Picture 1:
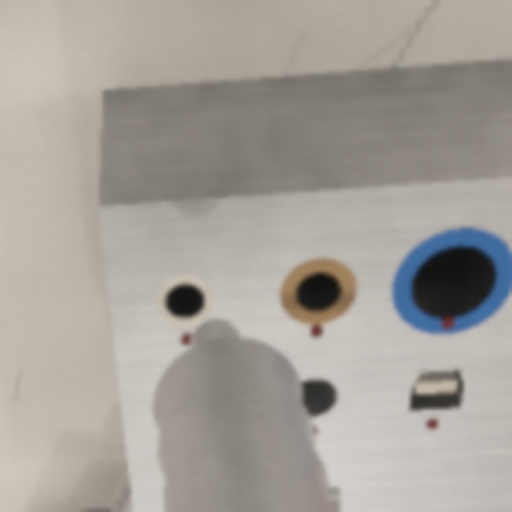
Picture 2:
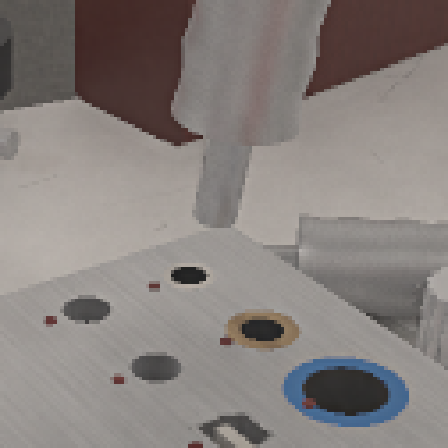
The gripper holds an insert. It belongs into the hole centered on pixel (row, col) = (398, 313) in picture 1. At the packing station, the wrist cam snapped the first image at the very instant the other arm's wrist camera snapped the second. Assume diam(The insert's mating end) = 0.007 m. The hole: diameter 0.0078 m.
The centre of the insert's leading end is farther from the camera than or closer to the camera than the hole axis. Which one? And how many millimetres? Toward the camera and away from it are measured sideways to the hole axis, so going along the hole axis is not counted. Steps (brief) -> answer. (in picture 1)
Picture 1: tip at [215, 340], hole at [313, 398]
Picture 2: tip at [214, 218], hole at [156, 367]
Let g be the gap along the axis, d the offset away from picture 1's camera, and s the offset to the right in picture 1
s ≈ -13.4 mm
In picture 1 it looks -10.4 mm out along the axis: 0.64 g + 0.77 d + 0.04 s = -10.4
In picture 2 it looks 23.5 mm out along the axis: 0.83 g - 0.36 d - 0.41 s = 23.5
Solving: g = 11.9 mm, d = -22.7 mm
So: closer, 22.7 mm
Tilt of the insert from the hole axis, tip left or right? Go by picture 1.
left
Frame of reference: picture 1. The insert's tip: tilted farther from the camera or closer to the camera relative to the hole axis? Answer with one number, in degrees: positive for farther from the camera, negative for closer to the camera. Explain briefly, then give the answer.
If it were straight, the insert would be seen about 36° from end-on
It's seen about 30° from end-on
Its rear end leans 36 - 30 = 6° closer to the camera, so its tip points farther from the camera
So: 6
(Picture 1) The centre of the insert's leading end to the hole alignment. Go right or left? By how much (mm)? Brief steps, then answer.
Tip at [215, 340], hole at [313, 398]
Gap along the axis ≈ 11.7 mm
Pushed straight in, it lands at [211, 292]
Its miss has a component of 88.4 px left
Scale that way ≈ 6.59 px/mm
Offset = 88.4 / 6.59 = 13.4 mm
So: right, 13.4 mm
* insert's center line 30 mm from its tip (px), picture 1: [239, 464]
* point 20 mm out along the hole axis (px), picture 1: [326, 484]
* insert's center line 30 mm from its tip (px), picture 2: [254, 28]
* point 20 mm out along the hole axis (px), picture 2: [162, 247]
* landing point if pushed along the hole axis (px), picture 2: [209, 284]
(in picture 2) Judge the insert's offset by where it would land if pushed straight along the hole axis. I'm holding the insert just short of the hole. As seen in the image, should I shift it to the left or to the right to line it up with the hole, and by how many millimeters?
To the left, 7.4 mm
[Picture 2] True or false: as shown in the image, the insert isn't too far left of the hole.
True
